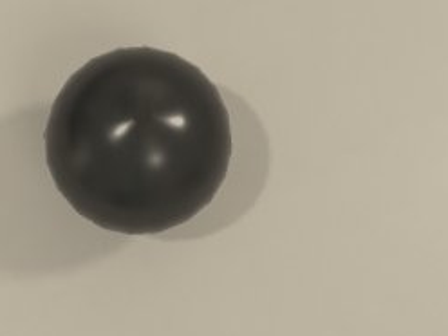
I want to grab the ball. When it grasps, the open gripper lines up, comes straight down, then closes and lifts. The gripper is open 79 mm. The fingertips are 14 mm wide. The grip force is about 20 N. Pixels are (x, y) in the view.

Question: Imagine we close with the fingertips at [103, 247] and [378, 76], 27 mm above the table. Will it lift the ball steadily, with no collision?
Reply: No
